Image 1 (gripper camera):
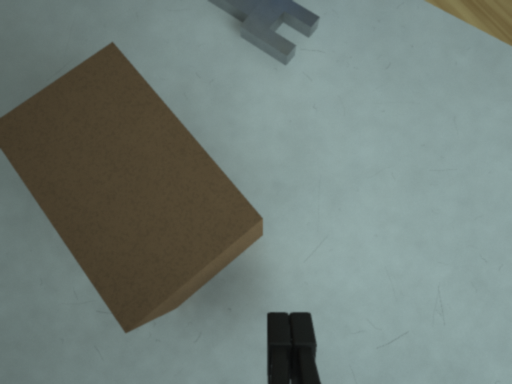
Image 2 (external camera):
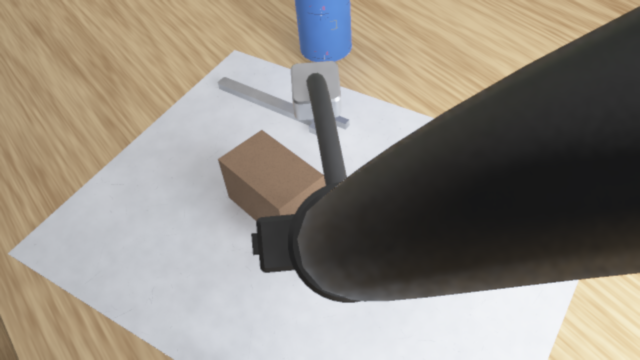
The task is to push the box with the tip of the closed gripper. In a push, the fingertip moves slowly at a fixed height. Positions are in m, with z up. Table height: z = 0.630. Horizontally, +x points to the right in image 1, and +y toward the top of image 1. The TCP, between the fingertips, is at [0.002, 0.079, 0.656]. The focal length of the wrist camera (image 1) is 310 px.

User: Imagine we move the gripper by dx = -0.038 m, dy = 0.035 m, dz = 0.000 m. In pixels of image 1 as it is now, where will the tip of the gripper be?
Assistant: [195, 243]

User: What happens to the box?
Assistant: It slides along with almost no turn.

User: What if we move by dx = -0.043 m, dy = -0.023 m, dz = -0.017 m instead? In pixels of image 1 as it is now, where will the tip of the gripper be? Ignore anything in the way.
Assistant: [187, 379]

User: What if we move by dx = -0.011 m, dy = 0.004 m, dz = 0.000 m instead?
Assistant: [260, 322]

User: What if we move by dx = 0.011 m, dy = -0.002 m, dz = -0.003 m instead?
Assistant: [313, 335]

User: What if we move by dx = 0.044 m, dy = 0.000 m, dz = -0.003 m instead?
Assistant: [397, 331]

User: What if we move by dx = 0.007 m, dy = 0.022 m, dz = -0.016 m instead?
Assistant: [299, 273]

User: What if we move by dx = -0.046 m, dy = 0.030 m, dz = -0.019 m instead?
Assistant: [187, 257]
